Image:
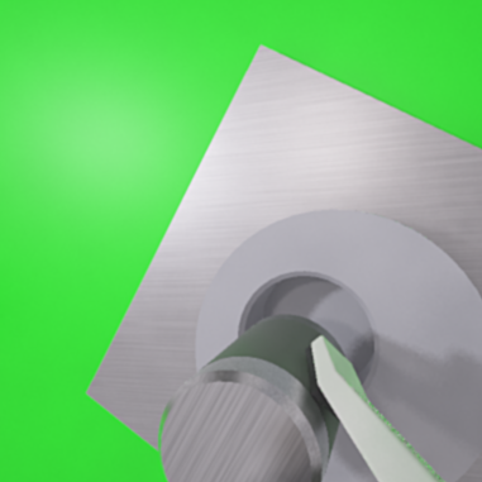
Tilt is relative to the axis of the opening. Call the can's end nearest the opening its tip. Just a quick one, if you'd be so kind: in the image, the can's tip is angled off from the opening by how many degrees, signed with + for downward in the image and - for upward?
-2.4°
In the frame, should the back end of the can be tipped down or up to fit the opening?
up
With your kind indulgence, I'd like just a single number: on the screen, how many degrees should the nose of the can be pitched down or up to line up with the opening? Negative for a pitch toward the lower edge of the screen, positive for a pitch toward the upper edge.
-2.4°
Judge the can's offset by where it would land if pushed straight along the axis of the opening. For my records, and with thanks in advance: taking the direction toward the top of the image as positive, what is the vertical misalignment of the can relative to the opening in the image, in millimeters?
-6.6 mm
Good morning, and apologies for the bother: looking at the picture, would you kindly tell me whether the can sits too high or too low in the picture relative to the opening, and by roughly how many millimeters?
Too low, by 6.6 mm
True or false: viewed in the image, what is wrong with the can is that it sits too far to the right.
False
